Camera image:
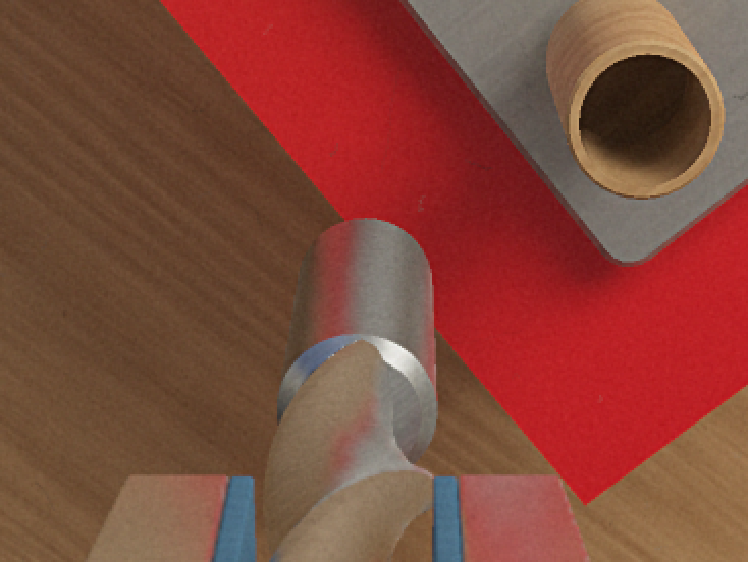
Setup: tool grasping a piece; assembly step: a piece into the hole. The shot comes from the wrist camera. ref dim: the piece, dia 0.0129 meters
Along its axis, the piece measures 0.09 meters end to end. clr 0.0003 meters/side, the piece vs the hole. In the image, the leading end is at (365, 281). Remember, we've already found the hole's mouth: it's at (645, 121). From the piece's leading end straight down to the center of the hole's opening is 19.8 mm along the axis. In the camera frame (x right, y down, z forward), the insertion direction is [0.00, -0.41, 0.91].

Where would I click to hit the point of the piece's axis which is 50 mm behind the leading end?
(354, 457)

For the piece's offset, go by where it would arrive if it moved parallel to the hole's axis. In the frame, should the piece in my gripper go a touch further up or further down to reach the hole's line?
up

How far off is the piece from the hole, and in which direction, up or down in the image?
11.3 mm down

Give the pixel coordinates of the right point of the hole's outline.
(711, 121)

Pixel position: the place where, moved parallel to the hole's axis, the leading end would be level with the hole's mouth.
(368, 230)

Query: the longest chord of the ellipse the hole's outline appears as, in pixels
135 px

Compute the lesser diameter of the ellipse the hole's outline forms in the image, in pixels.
129 px

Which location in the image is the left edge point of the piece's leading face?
(312, 281)

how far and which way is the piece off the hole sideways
28.4 mm left

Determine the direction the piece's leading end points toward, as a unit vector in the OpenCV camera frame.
[0.00, -0.41, 0.91]
